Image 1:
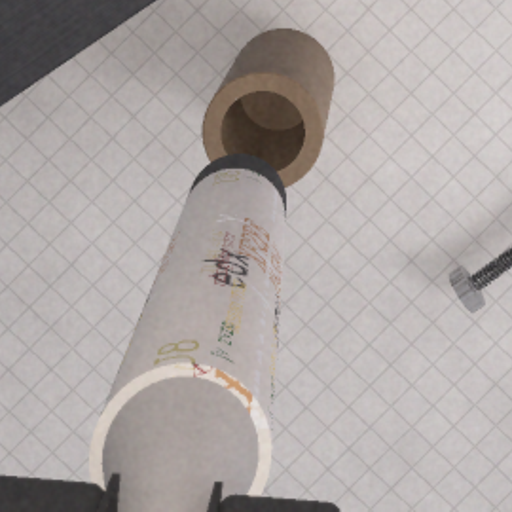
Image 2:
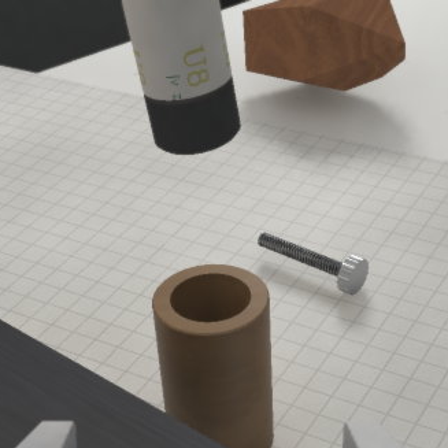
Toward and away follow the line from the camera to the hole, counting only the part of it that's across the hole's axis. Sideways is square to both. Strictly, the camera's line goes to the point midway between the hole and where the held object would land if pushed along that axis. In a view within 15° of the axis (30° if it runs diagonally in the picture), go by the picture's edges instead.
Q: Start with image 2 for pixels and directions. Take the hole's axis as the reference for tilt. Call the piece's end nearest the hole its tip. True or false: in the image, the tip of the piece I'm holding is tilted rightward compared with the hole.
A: True

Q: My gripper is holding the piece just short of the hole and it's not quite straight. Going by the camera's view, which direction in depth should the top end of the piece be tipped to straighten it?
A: Toward the camera

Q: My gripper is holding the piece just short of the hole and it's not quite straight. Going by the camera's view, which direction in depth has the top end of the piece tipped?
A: Away from the camera
